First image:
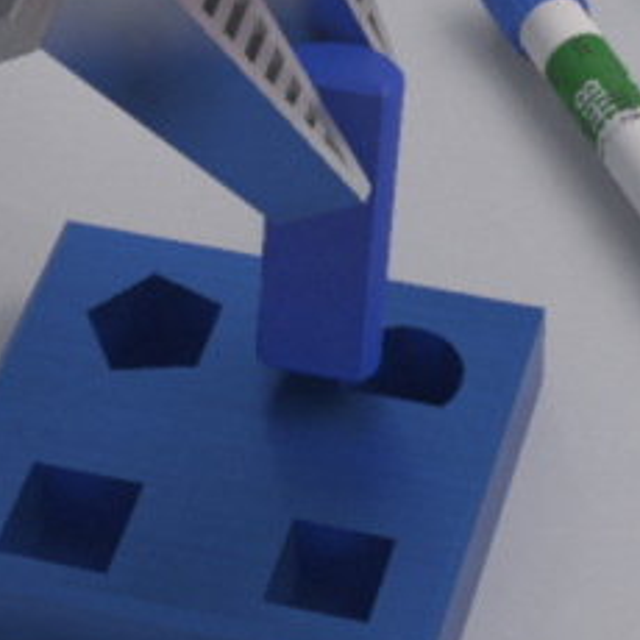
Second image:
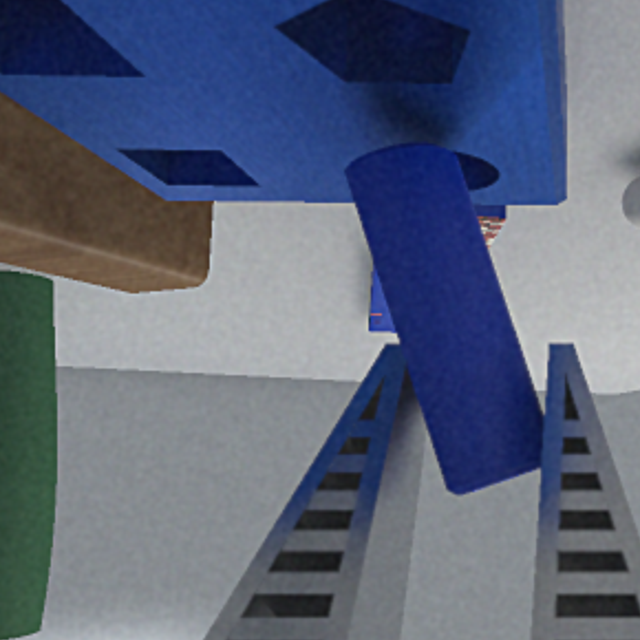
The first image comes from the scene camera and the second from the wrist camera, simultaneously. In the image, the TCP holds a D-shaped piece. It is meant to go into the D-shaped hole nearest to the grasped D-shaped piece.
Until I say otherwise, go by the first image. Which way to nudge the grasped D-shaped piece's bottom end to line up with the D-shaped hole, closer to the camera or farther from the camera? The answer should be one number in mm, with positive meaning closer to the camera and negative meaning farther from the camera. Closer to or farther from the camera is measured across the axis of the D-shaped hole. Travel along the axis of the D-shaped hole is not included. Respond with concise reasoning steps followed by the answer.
The first image: tip at [317, 361], D-shaped hole at [401, 371]
The second image: tip at [393, 169], D-shaped hole at [440, 172]
Let g be the gap along the axis, d the offset away from the first image's camera, and s the offset to the right in the first image
s ≈ -13.3 mm
In the first image it looks 2.0 mm out along the axis: 0.67 g + 0.74 d + 0.02 s = 2.0
In the second image it looks 0.2 mm out along the axis: 0.94 g - 0.16 d + 0.31 s = 0.2
Solving: g = 4.4 mm, d = -1.0 mm
Answer: -1.0
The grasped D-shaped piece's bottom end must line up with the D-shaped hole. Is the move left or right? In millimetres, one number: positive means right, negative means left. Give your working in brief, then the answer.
Tip at [317, 361], D-shaped hole at [401, 371]
Gap along the axis ≈ 4.4 mm
Pushed straight in, it lands at [318, 379]
Its miss has a component of 83.3 px left
Scale that way ≈ 6.28 px/mm
Offset = 83.3 / 6.28 = 13.3 mm
Answer: +13.3
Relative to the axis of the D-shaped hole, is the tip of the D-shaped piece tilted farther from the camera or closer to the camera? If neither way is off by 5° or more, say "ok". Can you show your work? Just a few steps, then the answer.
Tip at [317, 361]
50 mm back along its center line: [339, 68]
If it were straight, that would be at [302, 127]
The difference has a component of 72.3 px farther from the camera
At about 4.67 px/mm, that's 72.3 / 4.67 = 15.5 mm
Its rear end leans asin(15.5 / 50) = 18° that way, so its tip points closer to the camera
Answer: Closer
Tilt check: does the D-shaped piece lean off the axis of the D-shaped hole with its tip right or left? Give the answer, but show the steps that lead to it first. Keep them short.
Tip at [317, 361]
50 mm back along its center line: [339, 68]
If it were straight, that would be at [302, 127]
The difference has a component of 38.7 px right
At about 6.86 px/mm, that's 38.7 / 6.86 = 5.6 mm
Its rear end leans asin(5.6 / 50) = 6° that way, so its tip points left
Answer: Left
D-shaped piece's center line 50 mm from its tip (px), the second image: [495, 481]
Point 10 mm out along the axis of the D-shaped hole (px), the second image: [438, 229]
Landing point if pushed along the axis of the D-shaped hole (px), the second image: [394, 142]
